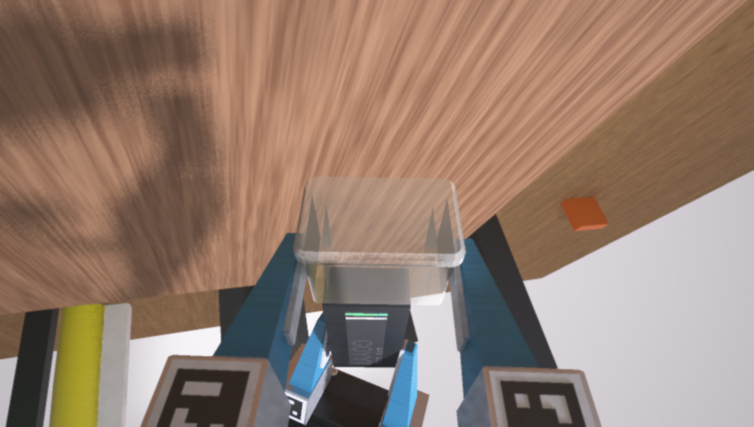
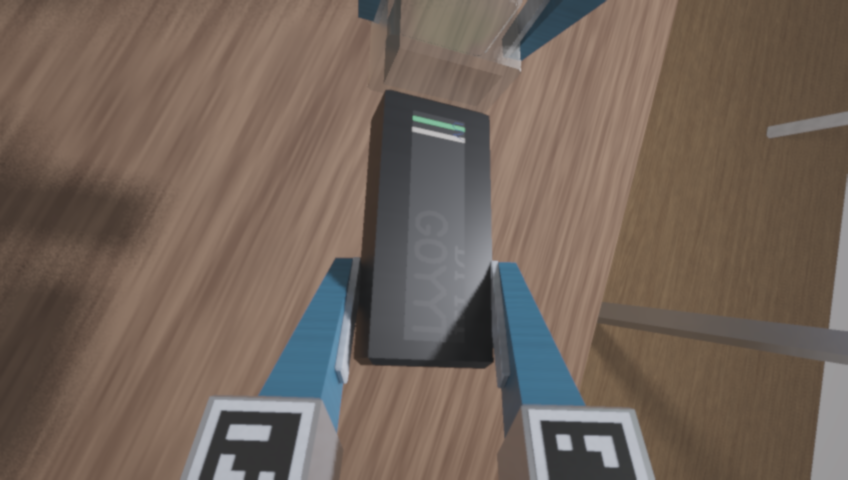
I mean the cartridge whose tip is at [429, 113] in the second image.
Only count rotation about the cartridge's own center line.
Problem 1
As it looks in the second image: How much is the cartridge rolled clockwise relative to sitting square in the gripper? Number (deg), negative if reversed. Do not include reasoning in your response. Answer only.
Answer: 21
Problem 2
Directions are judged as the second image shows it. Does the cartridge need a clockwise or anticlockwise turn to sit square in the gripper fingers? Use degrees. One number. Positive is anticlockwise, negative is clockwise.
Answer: 21
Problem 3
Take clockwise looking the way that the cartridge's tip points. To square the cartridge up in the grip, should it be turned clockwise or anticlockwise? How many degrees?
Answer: 21 degrees anticlockwise
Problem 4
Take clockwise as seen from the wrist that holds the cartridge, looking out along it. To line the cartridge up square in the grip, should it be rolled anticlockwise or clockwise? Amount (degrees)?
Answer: 21 degrees anticlockwise
